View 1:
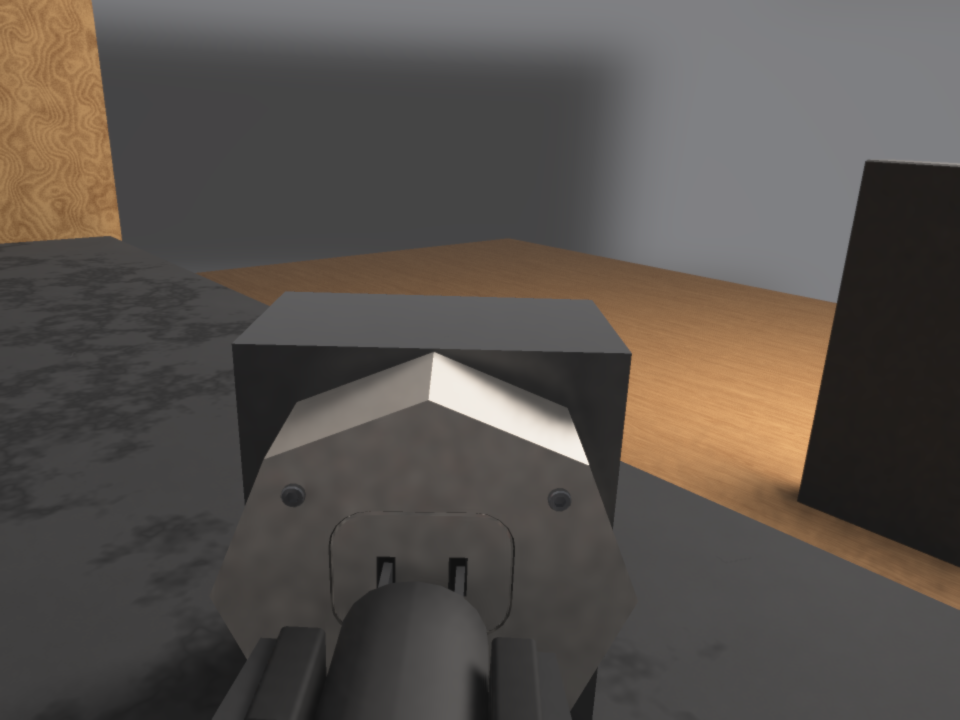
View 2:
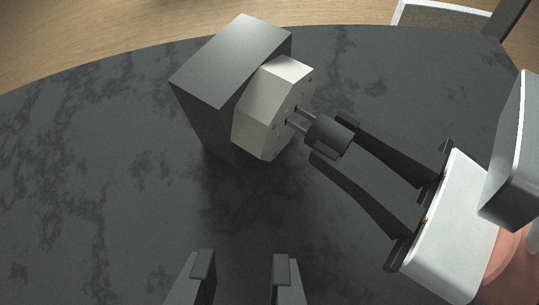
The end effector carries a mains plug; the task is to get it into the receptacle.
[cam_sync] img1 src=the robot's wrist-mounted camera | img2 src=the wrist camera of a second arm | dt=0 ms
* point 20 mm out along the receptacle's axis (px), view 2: [315, 129]
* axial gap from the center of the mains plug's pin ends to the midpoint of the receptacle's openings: 0.4 mm
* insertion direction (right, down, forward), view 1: [-0.03, -0.32, 0.95]
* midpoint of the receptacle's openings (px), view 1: [421, 576]
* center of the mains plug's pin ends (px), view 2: [291, 115]
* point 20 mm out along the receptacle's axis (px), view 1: [415, 657]
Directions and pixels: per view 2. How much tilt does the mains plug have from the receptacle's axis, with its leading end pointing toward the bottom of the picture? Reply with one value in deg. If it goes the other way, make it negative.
-2.2
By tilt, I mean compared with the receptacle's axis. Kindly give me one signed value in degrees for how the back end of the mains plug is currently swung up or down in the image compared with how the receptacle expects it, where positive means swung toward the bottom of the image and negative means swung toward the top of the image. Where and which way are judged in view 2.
+2.2°
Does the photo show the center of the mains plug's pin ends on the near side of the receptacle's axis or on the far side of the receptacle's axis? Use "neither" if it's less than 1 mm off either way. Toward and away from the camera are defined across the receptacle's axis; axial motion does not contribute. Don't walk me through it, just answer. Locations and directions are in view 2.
neither
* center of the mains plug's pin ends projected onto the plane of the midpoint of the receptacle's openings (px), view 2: [291, 114]
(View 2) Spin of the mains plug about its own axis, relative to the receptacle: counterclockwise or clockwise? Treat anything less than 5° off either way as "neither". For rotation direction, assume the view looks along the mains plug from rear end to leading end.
neither
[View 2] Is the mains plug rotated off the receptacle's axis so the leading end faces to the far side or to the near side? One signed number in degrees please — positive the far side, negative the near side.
0.9
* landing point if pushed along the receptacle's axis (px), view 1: [424, 577]
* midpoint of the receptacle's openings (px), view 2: [290, 115]
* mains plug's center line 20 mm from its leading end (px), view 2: [315, 129]
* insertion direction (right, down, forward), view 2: [-0.83, -0.51, 0.25]
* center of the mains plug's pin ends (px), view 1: [424, 578]
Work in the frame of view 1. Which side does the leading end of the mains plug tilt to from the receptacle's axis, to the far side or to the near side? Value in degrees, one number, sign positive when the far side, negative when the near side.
-0.4
